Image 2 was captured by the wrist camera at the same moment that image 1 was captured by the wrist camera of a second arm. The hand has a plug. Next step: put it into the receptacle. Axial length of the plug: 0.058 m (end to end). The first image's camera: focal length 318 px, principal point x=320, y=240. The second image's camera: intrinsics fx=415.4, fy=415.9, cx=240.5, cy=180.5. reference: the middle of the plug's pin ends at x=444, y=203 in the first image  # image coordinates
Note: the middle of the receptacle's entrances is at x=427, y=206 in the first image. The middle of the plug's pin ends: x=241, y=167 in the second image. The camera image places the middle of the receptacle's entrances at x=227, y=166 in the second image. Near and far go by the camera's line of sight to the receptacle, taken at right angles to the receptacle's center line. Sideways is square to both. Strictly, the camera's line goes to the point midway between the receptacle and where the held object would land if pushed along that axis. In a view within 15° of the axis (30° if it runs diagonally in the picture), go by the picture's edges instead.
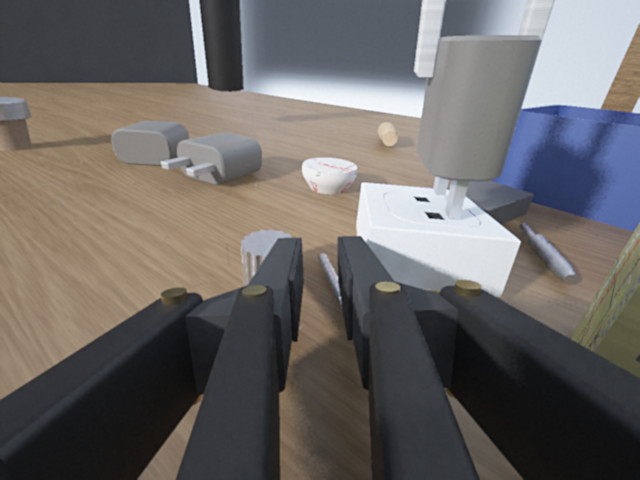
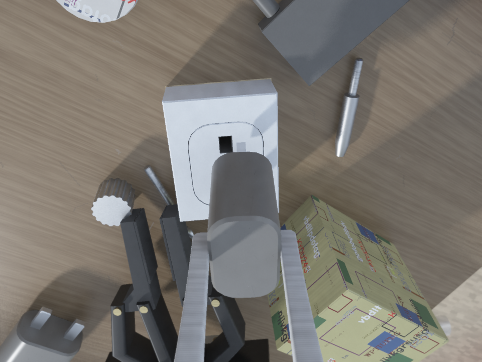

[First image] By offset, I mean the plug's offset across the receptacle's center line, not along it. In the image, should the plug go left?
Yes
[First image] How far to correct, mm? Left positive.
6.4 mm
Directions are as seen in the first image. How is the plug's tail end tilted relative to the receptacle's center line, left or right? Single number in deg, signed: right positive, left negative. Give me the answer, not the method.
-1
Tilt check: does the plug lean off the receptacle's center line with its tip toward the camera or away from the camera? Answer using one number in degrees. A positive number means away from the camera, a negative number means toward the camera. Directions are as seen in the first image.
9
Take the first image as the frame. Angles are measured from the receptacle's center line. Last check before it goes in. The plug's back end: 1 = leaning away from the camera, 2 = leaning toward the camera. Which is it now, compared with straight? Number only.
2
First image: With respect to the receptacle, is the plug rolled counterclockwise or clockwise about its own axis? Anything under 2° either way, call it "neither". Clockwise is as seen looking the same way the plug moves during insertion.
neither
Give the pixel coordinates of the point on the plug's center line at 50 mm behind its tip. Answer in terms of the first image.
x=474, y=65
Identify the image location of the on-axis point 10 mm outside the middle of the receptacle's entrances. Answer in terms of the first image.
x=432, y=183
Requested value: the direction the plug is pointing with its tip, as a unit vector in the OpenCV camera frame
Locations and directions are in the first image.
[0.01, 0.85, 0.52]
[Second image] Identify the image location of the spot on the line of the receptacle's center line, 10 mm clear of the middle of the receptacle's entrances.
x=228, y=176
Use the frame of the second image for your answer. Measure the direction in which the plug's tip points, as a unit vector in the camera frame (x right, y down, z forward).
[-0.02, -0.60, 0.80]
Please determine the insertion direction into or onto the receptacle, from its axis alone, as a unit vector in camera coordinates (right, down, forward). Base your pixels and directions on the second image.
[-0.08, -0.48, 0.87]
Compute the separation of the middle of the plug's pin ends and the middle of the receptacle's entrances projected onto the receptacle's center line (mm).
2.1 mm
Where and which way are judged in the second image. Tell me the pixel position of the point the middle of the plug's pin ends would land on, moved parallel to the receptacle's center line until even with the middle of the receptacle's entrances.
x=241, y=165
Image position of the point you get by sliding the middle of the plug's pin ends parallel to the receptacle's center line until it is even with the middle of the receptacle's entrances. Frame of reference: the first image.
x=443, y=208
